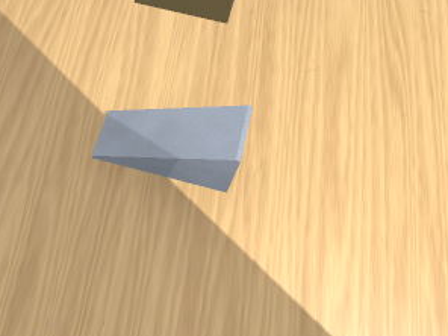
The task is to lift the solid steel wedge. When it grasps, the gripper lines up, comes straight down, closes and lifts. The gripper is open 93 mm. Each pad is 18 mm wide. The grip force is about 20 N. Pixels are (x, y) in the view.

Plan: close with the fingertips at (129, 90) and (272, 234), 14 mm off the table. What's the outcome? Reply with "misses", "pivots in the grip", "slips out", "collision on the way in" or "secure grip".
slips out
